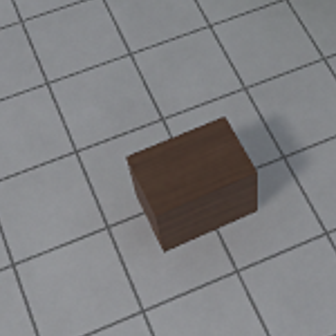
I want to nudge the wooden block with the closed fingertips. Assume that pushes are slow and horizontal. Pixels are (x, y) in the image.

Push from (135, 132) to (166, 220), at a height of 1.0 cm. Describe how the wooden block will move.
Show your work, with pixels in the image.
In the image, it goes mostly down.
The center of mass is at (194, 185). Projected to the push's height, it's at (194, 191).
The push's line passes left of the center of mass.
Pushing down, left of the center of mass, turns it counterclockwise.
Answer: It slides, and turns counterclockwise by about 55° (seen from above).
